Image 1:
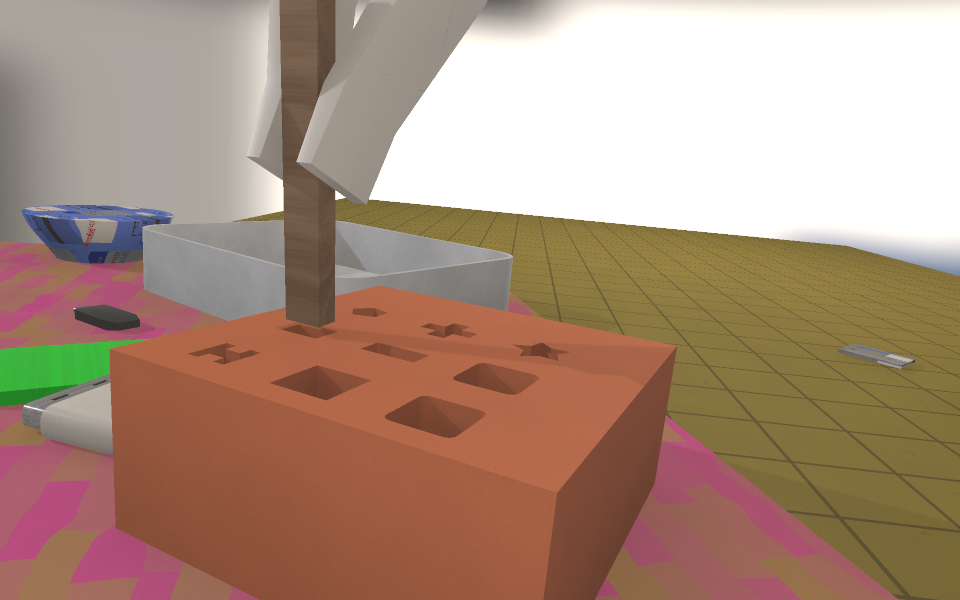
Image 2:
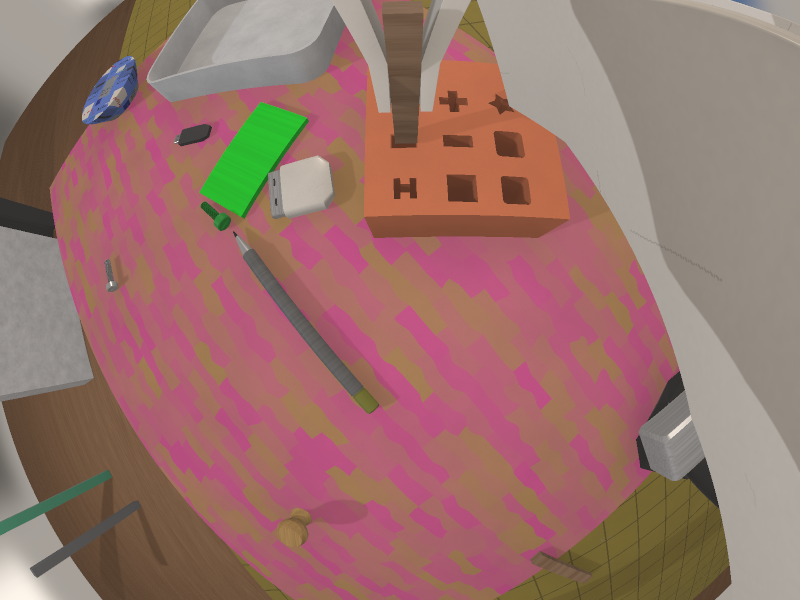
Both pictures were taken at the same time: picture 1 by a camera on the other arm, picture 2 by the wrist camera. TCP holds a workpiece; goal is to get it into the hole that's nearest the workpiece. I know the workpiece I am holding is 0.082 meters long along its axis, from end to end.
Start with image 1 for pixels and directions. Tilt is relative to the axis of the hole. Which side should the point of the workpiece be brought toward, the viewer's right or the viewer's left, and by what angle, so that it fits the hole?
The viewer's left, 2°
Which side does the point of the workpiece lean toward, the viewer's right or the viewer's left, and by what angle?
The viewer's right, 2°
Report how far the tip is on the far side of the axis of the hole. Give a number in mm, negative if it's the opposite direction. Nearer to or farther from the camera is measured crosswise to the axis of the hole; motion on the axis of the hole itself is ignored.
-0.8
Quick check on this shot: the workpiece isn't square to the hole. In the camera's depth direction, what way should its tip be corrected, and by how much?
Toward the camera, 3°
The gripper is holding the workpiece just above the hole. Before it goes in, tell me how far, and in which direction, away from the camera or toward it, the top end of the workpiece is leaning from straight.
3 degrees, toward the camera
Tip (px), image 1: (310, 320)
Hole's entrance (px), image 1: (306, 329)
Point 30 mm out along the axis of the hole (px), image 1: (310, 212)
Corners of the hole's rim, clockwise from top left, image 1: (278, 328), (298, 322), (335, 331), (315, 337)
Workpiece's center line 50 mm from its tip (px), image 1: (308, 116)
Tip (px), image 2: (406, 138)
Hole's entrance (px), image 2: (403, 140)
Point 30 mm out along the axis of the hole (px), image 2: (402, 105)
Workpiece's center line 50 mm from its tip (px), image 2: (404, 74)
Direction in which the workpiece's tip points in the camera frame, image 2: [0.03, -0.03, 1.00]
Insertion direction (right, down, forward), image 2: [0.03, 0.04, 1.00]
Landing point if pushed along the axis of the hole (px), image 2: (406, 140)
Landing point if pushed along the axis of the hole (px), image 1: (310, 330)
